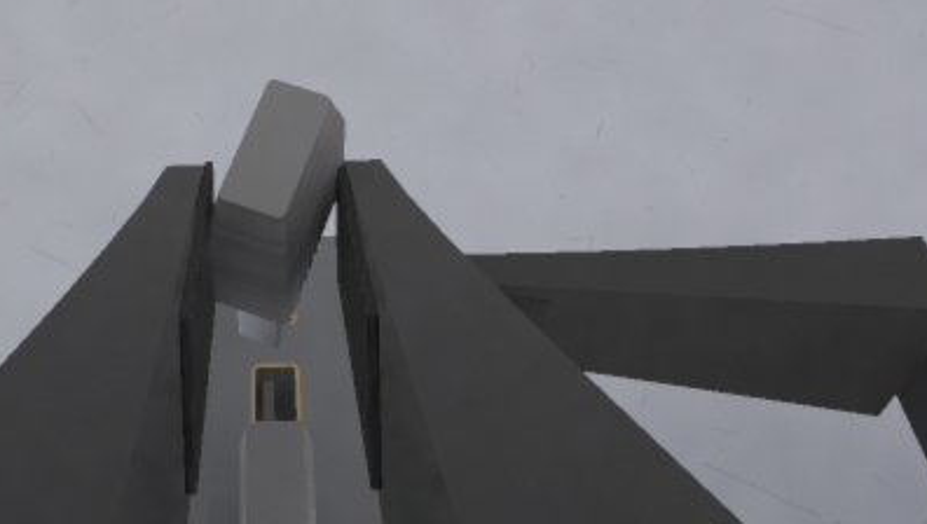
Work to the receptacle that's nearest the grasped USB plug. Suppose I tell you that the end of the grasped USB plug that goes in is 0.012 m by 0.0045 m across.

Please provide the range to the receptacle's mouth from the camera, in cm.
16.2 cm
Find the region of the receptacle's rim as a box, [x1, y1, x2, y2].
[255, 366, 298, 459]
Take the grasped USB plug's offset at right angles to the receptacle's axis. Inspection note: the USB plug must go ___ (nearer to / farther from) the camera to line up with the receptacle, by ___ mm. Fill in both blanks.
Farther from, 4.9 mm
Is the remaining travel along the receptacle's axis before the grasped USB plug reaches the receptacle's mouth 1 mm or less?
No
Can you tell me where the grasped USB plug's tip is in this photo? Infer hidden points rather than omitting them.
x=280, y=290
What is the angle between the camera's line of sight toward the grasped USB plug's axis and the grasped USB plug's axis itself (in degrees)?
24°
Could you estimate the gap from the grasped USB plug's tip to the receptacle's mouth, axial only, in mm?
28.8 mm
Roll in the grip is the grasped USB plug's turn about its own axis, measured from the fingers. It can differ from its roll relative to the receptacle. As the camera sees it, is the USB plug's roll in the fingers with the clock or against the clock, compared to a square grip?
with the clock
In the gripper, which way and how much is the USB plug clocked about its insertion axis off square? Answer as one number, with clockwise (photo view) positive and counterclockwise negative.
22°
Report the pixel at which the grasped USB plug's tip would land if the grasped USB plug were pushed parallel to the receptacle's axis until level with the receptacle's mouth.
x=286, y=448
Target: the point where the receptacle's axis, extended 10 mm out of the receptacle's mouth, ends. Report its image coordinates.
x=273, y=360
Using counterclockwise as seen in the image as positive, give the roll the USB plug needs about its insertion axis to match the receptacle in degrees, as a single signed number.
22
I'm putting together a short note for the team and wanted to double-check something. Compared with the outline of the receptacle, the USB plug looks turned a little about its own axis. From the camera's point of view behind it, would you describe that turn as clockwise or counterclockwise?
Clockwise
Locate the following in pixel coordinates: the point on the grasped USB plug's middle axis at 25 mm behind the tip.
x=276, y=172
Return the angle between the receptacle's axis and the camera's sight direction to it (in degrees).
34°
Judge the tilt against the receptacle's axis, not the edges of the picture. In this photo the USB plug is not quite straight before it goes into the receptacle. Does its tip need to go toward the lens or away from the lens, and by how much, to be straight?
Toward the lens, 15°
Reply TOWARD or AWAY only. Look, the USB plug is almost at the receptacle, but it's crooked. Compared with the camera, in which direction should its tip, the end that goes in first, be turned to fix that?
TOWARD
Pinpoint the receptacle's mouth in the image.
x=276, y=411
